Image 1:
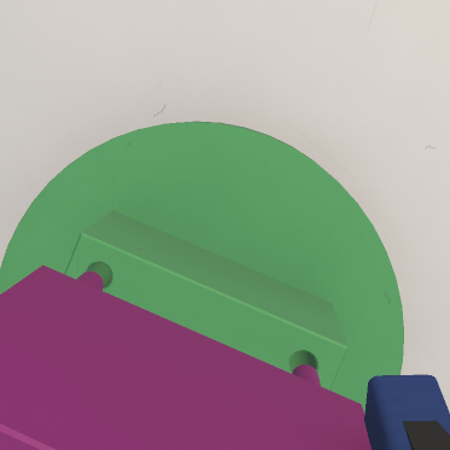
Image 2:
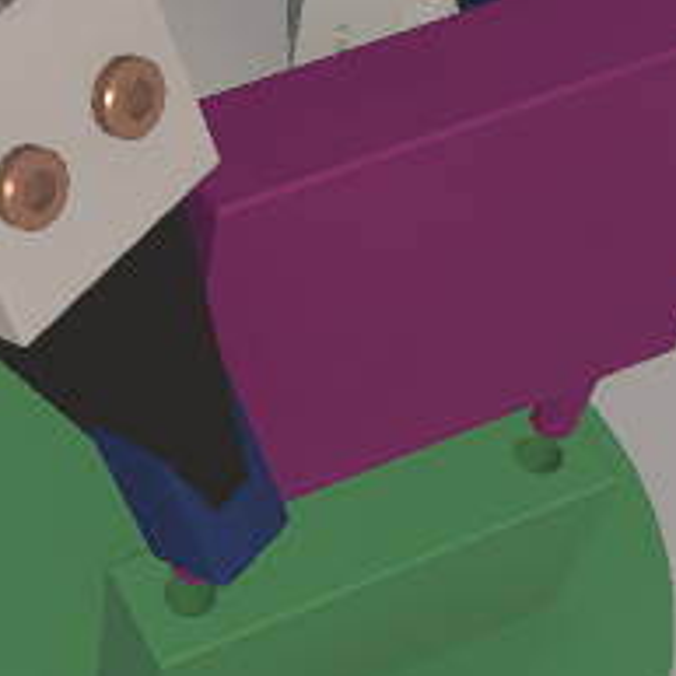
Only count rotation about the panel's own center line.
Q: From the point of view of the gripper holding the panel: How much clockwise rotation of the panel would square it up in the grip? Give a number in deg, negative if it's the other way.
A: -24

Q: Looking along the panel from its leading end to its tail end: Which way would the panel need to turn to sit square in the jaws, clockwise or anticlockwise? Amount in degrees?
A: Clockwise, 24°

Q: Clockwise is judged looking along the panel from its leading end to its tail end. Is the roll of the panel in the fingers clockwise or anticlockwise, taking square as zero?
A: Anticlockwise
